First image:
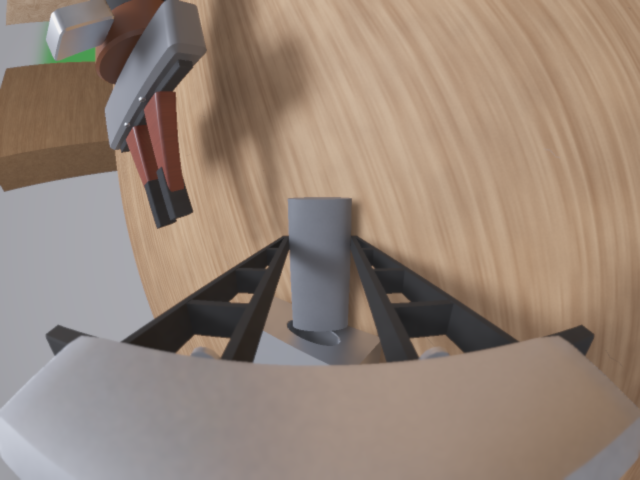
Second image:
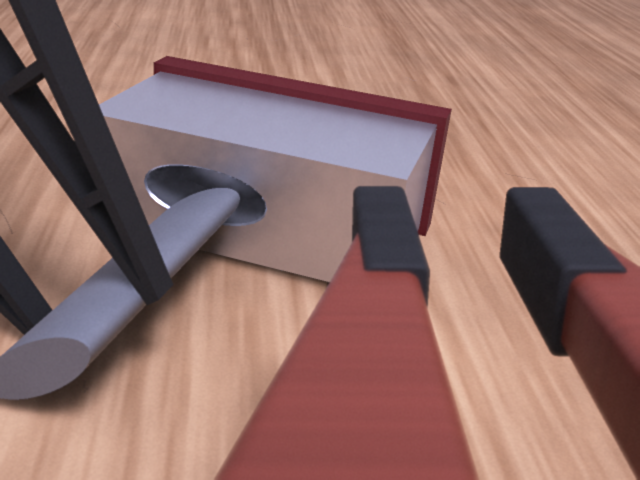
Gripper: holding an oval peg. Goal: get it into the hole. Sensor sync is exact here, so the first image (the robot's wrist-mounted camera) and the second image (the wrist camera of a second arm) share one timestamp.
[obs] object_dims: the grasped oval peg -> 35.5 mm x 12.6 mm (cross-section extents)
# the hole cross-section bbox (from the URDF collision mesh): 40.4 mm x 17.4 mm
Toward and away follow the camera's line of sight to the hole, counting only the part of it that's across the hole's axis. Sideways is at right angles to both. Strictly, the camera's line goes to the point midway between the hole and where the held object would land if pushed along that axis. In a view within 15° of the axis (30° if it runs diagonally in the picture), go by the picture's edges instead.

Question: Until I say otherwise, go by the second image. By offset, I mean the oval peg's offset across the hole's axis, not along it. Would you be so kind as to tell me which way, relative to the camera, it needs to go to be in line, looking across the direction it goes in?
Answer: Toward the camera

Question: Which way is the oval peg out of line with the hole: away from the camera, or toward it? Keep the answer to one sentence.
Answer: It is out of line away from the camera.

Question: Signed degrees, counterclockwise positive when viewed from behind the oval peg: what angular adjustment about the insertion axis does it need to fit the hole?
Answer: -37

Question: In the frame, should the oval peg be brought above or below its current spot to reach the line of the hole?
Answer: Above

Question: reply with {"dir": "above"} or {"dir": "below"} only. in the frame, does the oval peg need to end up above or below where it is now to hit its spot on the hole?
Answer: {"dir": "above"}

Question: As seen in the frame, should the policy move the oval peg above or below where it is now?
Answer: Above
